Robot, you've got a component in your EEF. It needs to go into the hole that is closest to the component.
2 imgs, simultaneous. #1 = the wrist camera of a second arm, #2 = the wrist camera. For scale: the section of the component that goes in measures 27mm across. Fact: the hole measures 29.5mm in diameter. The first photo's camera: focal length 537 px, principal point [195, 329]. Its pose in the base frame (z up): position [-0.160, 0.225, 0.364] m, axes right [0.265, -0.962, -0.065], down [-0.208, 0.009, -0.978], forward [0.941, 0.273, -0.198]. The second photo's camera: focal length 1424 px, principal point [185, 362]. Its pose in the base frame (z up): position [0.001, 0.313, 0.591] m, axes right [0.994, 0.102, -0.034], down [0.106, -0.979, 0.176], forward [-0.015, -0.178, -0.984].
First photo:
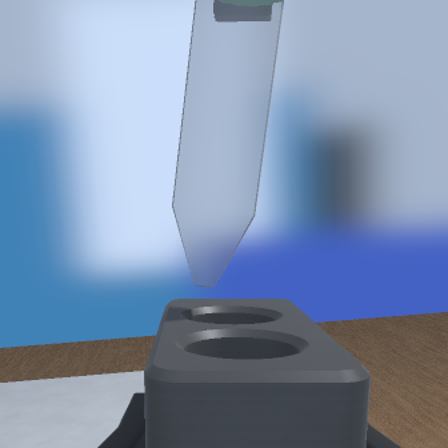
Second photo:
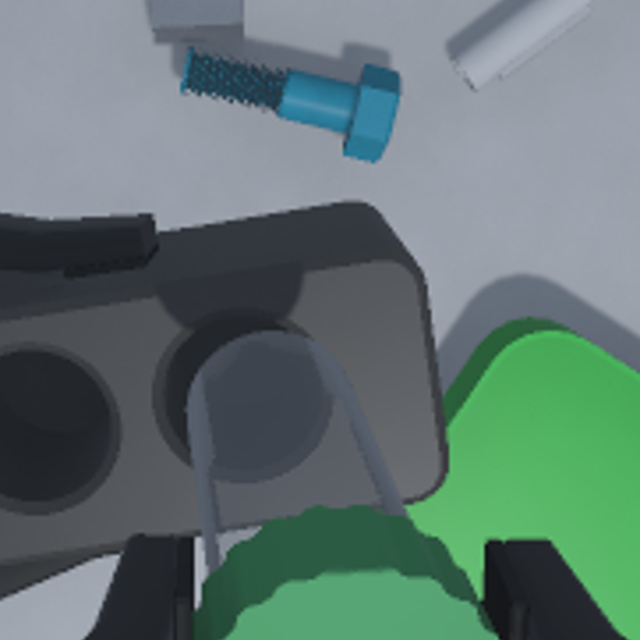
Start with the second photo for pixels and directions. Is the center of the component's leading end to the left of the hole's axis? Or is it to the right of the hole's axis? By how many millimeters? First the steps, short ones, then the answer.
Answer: Tip at [255, 358], hole at [242, 396]
Gap along the axis ≈ 8.7 mm
Pushed straight in, it lands at [254, 347]
Its miss has a component of 11.4 px to the right
Scale that way ≈ 5.46 px/mm
Offset = 11.4 / 5.46 = 2.1 mm
Final answer: Right, 2.1 mm
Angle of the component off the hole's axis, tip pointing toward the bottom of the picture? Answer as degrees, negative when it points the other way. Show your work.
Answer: Tip at [255, 358]
50 mm back along its center line: [289, 478]
If it were straight, that would be at [261, 442]
The difference has a component of 36.5 px toward the bottom of the picture
At about 6.7 px/mm, that's 36.5 / 6.7 = 5.4 mm
Its back end leans asin(5.4 / 50) = 6° that way, so its tip points toward the top of the picture
Final answer: -6
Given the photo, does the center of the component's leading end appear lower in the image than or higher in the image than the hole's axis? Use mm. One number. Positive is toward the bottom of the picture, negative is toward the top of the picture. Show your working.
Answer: Tip at [255, 358], hole at [242, 396]
Gap along the axis ≈ 8.7 mm
Pushed straight in, it lands at [254, 347]
Its miss has a component of 49.5 px toward the top of the picture
Scale that way ≈ 5.31 px/mm
Offset = 49.5 / 5.31 = 9.3 mm
Final answer: -9.3
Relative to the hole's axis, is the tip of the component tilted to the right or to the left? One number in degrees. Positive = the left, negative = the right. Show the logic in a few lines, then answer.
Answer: Tip at [255, 358]
50 mm back along its center line: [289, 478]
If it were straight, that would be at [261, 442]
The difference has a component of 28.2 px to the right
At about 7.0 px/mm, that's 28.2 / 7.0 = 4.0 mm
Its back end leans asin(4.0 / 50) = 5° that way, so its tip points to the left
Final answer: 5
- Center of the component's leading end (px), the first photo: [204, 286]
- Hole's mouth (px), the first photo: [231, 314]
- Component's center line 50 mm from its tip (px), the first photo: [223, 128]
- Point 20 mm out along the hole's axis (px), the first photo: [232, 252]
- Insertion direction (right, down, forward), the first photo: [0.00, 0.98, 0.21]
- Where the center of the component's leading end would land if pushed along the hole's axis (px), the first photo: [204, 312]
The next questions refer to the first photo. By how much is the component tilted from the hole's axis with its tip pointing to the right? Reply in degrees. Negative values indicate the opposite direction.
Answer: -7
